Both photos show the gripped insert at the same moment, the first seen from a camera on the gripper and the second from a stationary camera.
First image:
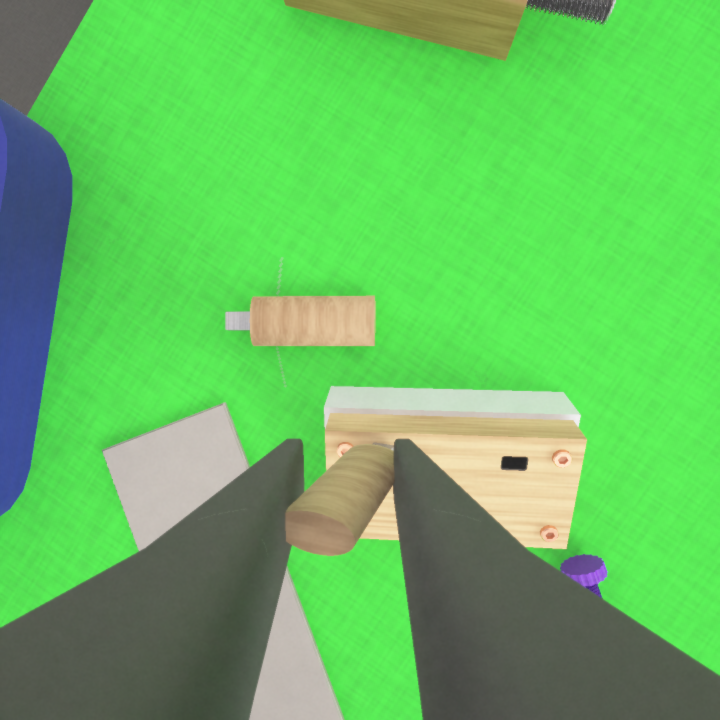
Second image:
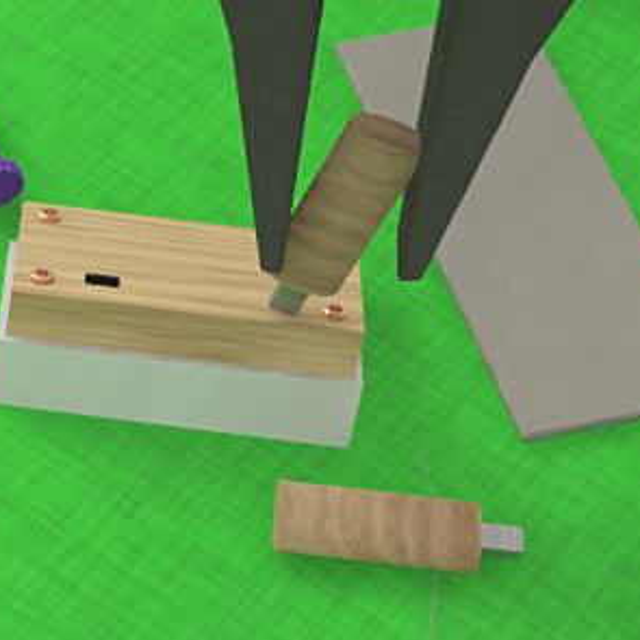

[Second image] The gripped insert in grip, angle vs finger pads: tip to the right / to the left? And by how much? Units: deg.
17.9° left
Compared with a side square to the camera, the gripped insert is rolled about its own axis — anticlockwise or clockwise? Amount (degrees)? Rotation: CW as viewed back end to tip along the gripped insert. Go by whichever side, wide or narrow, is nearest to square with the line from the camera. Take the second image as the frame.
Hard to tell from this view: somewhere between 6.0° clockwise and 28.0° anticlockwise. A closer look or another angle would help.
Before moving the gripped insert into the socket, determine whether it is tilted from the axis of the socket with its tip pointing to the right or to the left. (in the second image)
left
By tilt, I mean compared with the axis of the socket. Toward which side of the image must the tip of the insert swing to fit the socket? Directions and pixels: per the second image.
Right
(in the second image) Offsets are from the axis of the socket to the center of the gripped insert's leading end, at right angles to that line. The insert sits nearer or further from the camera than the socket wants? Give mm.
Nearer, 0.7 mm.
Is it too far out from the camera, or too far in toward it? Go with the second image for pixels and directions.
Too far in toward the camera, 0.7 mm.
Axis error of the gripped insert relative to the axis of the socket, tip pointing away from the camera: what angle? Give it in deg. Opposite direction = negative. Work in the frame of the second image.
10.7
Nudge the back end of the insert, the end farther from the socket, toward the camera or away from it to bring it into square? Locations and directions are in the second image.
Away from it
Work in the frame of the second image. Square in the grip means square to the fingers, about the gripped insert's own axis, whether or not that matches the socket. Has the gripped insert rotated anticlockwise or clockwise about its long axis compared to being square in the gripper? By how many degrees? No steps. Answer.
2.8° clockwise
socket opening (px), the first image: [514, 463]
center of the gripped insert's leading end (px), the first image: [383, 449]
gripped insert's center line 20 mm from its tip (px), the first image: [359, 477]
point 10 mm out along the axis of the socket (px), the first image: [523, 486]
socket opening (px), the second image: [102, 280]
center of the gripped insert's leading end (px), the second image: [282, 307]
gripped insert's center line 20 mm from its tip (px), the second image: [327, 233]
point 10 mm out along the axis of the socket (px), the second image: [109, 235]
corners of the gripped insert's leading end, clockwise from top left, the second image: [268, 297], [296, 306], [295, 317], [267, 307]
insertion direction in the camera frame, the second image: [-0.05, 0.79, 0.62]
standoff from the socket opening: 1.0 mm
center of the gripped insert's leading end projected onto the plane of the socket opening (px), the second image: [281, 311]
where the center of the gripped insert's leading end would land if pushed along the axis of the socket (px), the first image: [383, 447]
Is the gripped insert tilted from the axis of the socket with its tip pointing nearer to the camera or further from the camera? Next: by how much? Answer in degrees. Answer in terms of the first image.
14.4° further
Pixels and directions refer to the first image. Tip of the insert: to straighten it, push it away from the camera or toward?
Toward
